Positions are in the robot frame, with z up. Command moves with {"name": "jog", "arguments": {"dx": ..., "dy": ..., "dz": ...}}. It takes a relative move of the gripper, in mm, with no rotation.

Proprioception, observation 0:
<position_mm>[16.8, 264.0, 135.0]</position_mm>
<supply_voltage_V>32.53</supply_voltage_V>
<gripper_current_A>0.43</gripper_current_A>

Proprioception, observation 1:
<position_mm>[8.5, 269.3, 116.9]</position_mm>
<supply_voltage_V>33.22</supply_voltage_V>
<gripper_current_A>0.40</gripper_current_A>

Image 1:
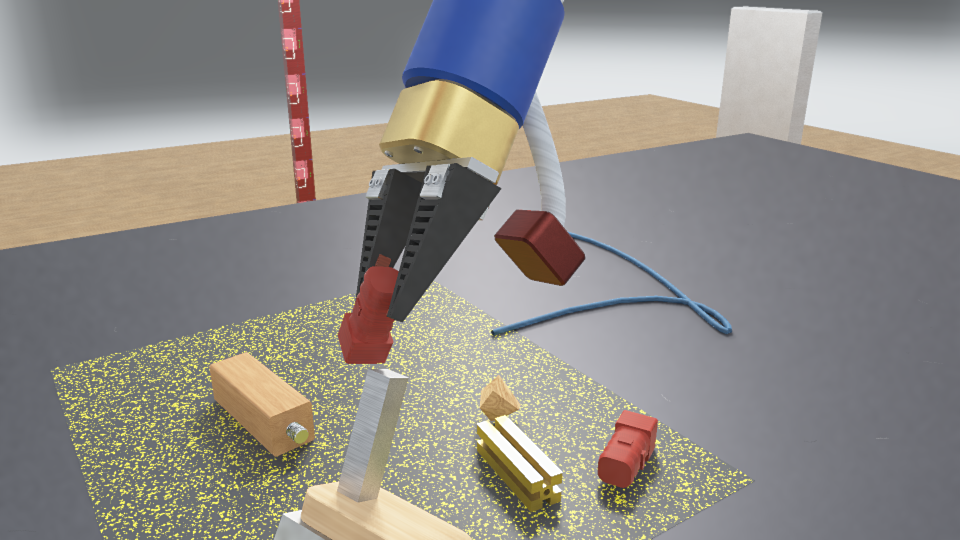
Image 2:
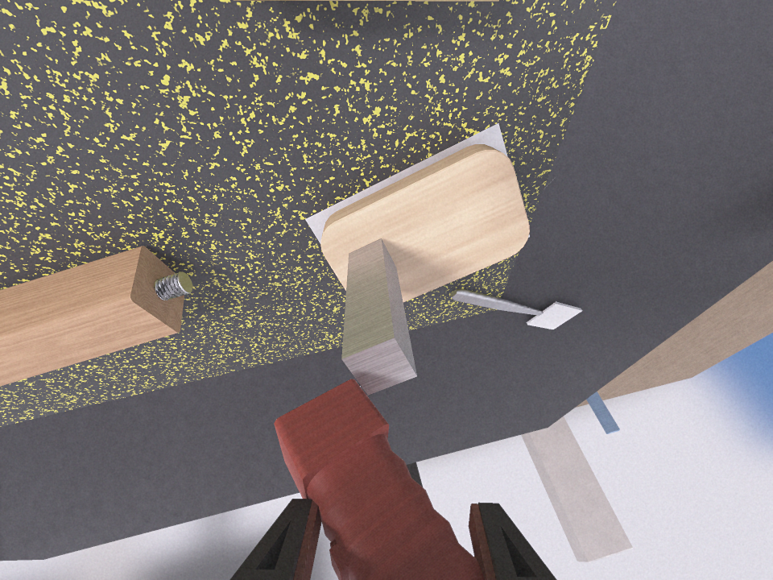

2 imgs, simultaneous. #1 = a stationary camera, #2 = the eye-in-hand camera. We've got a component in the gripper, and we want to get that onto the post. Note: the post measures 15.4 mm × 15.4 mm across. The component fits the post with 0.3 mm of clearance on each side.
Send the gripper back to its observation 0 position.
{"name": "jog", "arguments": {"dx": 8.3, "dy": -5.3, "dz": 18.1}}
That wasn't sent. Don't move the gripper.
{"name": "jog", "arguments": {"dx": 0.0, "dy": 0.0, "dz": 0.0}}
